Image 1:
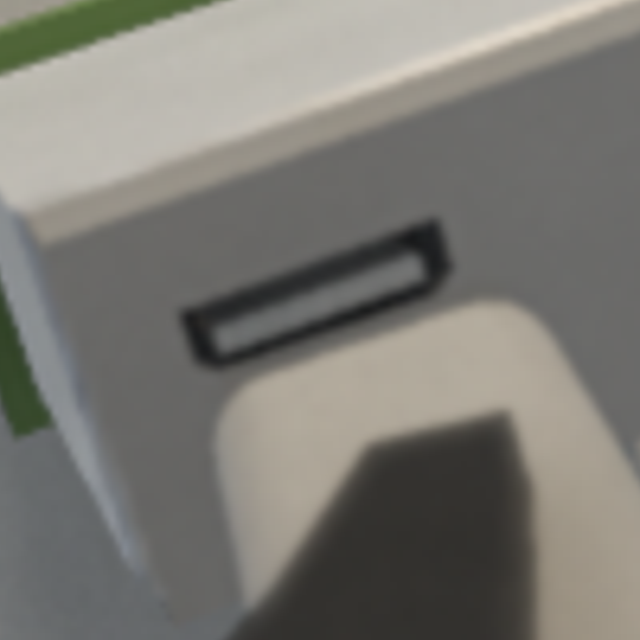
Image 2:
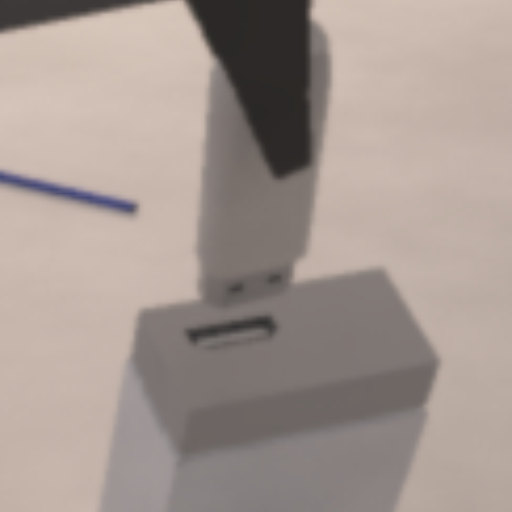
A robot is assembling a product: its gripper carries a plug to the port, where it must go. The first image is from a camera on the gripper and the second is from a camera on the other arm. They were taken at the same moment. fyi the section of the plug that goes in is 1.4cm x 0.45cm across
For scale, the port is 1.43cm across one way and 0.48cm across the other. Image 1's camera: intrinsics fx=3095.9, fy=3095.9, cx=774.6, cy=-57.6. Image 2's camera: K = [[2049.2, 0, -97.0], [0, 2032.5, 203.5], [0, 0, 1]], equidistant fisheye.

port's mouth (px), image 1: [323, 306]
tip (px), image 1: [370, 364]
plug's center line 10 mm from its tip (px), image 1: [395, 428]
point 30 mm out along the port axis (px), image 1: [458, 431]
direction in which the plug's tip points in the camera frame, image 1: [-0.24, -0.16, 0.96]
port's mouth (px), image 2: [233, 333]
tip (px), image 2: [247, 291]
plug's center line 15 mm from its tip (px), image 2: [255, 223]
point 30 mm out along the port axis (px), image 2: [266, 184]
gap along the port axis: 10.0 mm
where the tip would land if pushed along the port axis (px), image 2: [236, 338]
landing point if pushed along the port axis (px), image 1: [330, 326]
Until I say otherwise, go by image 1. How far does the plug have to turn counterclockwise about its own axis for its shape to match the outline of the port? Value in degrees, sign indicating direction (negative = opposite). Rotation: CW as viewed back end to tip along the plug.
0
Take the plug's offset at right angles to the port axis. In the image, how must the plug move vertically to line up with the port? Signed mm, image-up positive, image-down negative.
+1.1 mm
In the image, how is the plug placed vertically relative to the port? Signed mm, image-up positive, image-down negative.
-1.1 mm
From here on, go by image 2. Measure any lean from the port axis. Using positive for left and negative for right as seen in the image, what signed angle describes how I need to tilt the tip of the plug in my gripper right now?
4°
